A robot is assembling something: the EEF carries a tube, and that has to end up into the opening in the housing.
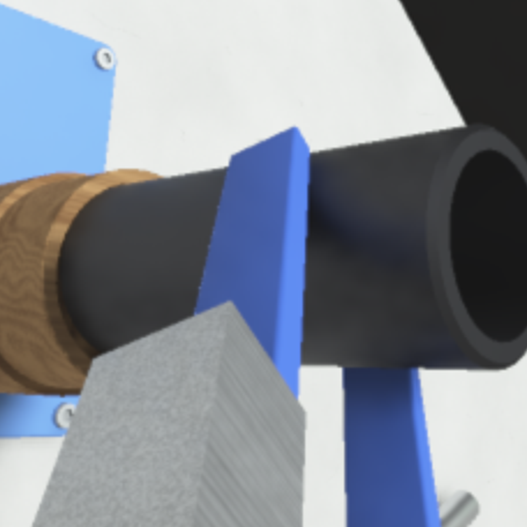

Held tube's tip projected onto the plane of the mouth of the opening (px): (135, 271)
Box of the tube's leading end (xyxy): [60, 184, 202, 360]
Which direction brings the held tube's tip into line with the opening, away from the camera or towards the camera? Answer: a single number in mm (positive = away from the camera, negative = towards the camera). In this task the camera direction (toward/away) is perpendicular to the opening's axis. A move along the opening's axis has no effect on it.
0.8
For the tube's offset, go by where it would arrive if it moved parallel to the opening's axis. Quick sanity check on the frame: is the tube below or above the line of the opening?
Above
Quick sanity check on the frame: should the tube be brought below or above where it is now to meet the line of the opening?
Below
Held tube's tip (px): (136, 271)
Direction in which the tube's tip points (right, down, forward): [-0.78, 0.12, 0.62]
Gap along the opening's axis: 0.2 mm
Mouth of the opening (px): (139, 277)
